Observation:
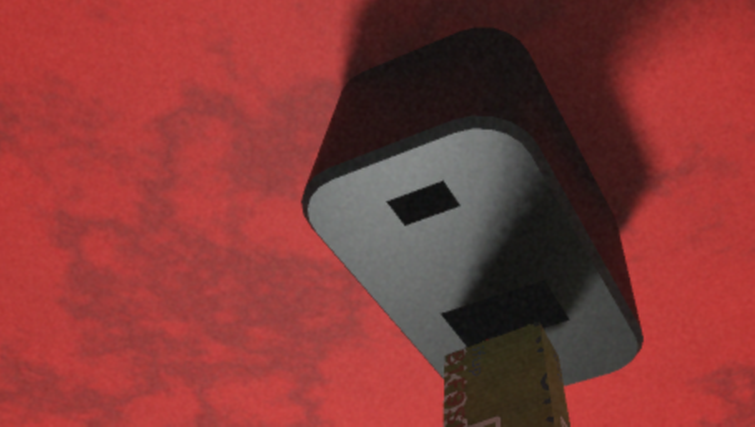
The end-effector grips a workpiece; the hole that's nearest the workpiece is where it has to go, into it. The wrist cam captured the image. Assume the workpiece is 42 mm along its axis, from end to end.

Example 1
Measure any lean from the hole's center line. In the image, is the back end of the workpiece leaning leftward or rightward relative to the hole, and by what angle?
Rightward, 3°
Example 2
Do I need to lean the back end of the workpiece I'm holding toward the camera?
No.
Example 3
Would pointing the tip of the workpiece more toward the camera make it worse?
No
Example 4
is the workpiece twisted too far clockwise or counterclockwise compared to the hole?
clockwise
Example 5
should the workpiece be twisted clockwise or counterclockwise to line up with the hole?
counterclockwise
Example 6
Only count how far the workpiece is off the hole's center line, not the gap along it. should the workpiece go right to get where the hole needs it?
yes
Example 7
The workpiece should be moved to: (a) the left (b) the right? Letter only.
b
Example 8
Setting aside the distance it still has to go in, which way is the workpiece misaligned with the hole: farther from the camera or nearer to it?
Farther
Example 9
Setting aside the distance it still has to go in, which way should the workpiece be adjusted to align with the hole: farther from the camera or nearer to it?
Nearer
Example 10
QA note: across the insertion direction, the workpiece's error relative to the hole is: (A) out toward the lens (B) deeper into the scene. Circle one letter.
B
